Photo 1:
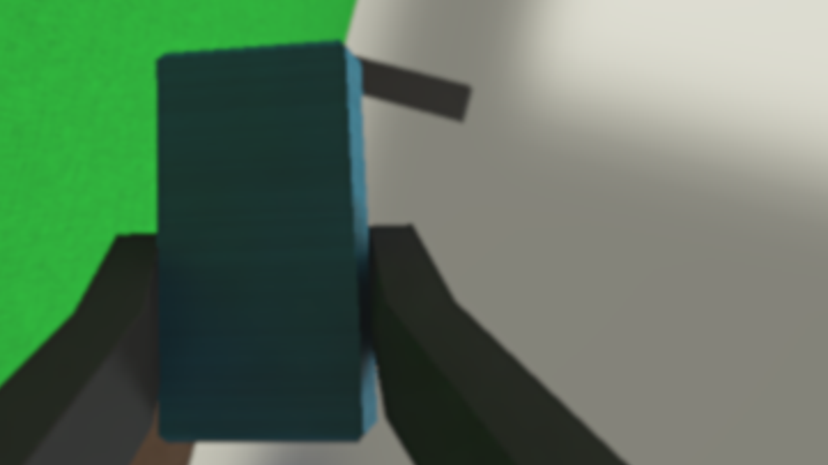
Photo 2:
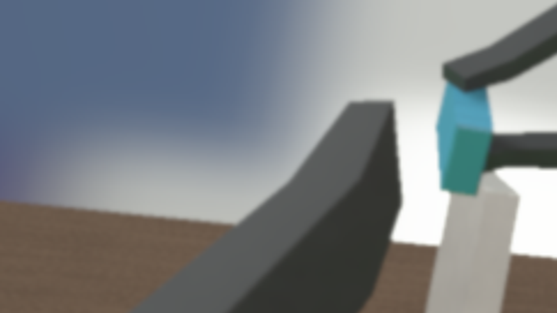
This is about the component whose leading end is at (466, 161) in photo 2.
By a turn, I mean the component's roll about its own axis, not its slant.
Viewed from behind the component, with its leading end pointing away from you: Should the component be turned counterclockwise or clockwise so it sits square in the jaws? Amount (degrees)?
clockwise, 12°
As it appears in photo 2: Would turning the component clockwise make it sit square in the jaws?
no
